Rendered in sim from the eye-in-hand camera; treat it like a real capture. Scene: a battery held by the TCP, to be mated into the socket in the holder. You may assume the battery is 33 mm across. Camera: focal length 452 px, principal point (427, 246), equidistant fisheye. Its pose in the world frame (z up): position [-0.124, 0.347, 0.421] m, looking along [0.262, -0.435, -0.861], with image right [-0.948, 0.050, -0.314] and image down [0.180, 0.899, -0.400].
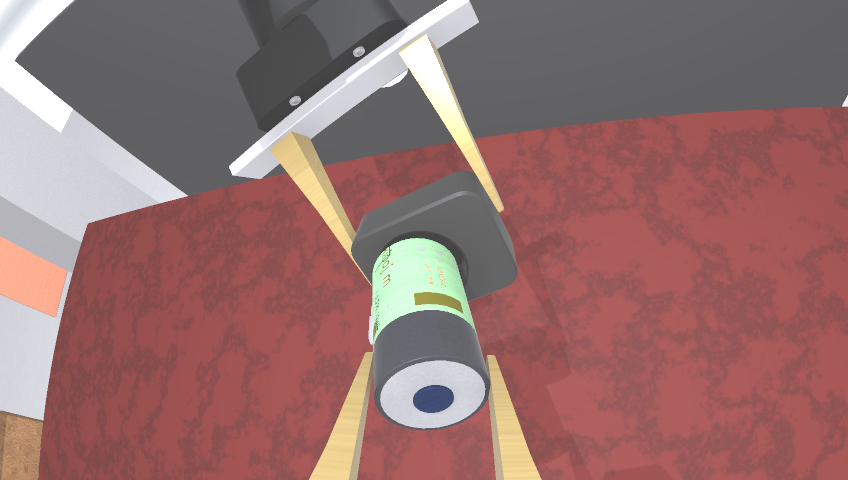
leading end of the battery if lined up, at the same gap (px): (422, 275)
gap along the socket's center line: 2.6 mm
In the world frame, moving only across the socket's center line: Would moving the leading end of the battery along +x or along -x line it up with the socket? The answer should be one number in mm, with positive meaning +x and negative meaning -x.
-2.5
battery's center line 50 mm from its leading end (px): (429, 369)
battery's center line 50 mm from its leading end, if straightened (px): (402, 369)
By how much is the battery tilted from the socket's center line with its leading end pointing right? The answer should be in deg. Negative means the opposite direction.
-9.2
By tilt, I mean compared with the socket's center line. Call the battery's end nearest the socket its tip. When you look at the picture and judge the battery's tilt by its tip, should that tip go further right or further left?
The tip should go further right.
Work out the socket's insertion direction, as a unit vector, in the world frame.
[0.08, -0.83, -0.55]
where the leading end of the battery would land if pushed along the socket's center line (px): (415, 271)
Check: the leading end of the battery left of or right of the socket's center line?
left
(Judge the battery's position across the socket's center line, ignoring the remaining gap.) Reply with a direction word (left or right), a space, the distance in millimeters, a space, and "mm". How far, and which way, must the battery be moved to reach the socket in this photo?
right 2.6 mm
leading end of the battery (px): (415, 274)
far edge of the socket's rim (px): (418, 304)
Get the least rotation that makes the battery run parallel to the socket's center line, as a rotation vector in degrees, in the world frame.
[3, 5, -7]
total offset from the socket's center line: 2.6 mm
